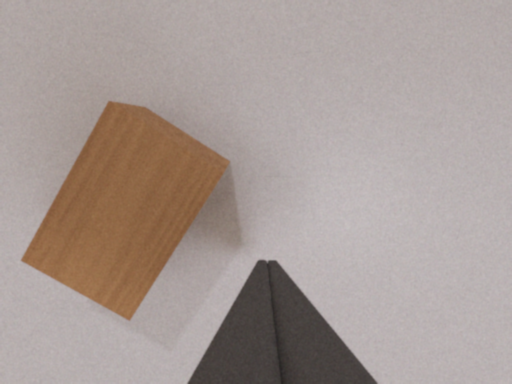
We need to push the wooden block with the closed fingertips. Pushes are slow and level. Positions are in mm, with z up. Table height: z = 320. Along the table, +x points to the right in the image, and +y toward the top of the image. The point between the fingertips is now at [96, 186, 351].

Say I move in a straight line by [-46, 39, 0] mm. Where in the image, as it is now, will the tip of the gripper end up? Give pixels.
[149, 183]

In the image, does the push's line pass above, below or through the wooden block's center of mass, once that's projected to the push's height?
Above it

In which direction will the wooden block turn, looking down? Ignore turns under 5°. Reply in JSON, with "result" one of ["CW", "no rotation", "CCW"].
{"result": "CCW"}
